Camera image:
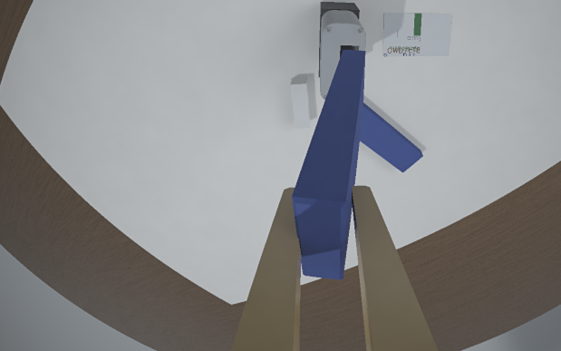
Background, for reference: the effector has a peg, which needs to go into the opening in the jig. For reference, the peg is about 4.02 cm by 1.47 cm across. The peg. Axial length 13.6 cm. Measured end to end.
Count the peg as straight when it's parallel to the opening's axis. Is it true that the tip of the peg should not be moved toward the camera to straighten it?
No

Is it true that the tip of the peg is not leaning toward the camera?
Yes

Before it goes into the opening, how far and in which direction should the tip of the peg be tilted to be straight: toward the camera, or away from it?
3° toward the camera

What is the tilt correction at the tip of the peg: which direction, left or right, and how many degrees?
Left, 9°

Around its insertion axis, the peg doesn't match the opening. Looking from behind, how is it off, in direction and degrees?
Counter-clockwise by 3°

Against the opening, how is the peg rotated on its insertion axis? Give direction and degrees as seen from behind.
Anticlockwise 3°

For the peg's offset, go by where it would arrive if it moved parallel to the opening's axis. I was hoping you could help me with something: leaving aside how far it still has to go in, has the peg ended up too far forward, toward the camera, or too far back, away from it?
forward

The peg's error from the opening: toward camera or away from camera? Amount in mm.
Toward camera, 11 mm.

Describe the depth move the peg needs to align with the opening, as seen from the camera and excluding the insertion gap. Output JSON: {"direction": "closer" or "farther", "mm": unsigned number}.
{"direction": "farther", "mm": 11}
